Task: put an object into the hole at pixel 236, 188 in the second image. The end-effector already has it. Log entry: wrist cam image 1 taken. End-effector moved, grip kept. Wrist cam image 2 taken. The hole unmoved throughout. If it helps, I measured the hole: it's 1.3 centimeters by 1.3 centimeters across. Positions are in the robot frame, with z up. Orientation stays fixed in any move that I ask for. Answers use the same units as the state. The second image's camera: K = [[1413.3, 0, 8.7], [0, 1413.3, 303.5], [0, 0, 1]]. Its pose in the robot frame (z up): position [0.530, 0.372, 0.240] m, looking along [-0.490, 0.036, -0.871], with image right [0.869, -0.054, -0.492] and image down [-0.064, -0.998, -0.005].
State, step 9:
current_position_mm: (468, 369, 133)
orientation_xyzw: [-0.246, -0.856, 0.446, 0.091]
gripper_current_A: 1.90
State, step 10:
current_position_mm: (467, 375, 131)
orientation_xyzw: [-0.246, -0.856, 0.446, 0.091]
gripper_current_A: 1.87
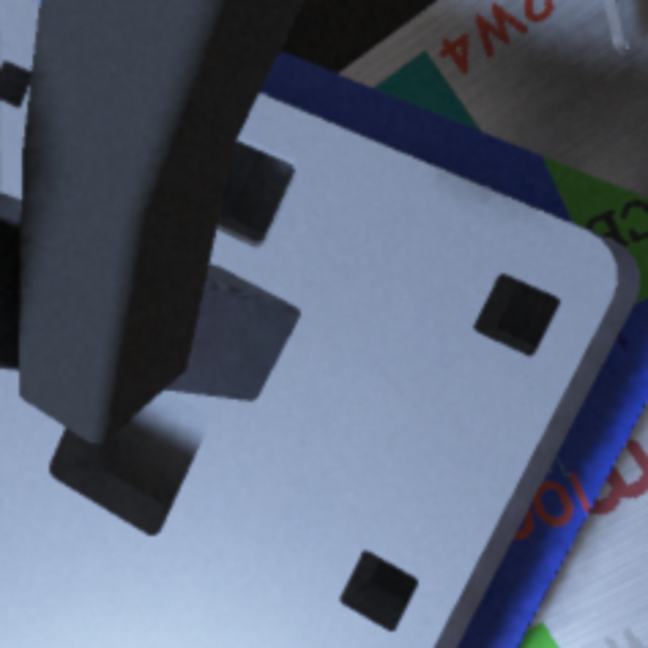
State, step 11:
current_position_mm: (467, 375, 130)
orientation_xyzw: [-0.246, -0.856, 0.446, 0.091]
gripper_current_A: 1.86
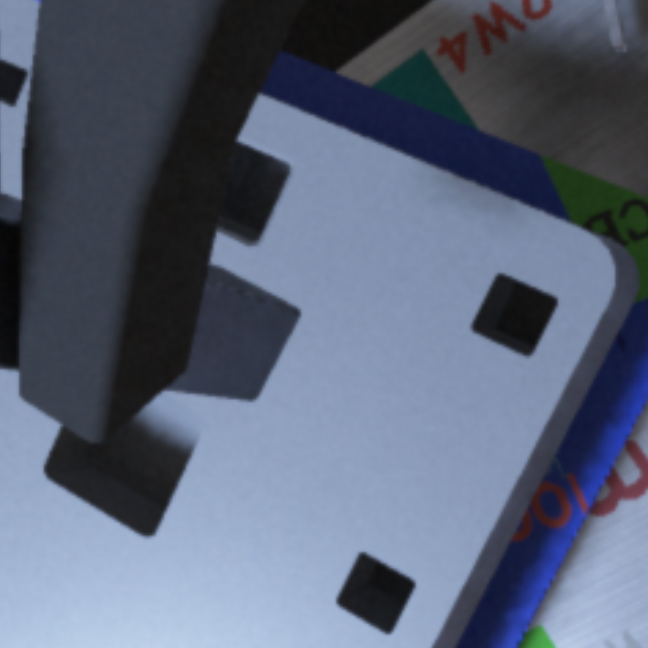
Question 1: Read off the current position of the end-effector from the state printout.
(467, 375, 130)

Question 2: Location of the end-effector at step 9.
(468, 369, 133)
